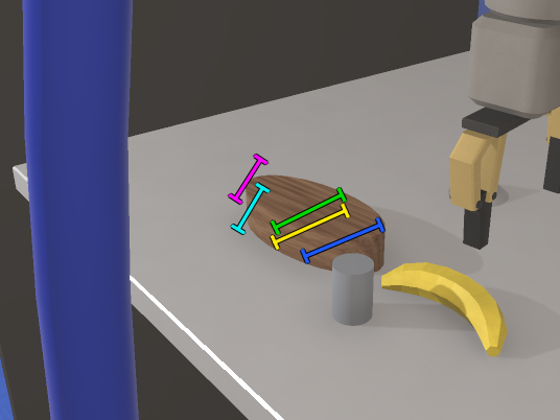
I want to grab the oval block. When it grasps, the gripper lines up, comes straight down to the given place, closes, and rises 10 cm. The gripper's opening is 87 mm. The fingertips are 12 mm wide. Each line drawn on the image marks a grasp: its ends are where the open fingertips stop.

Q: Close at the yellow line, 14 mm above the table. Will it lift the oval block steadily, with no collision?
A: Yes
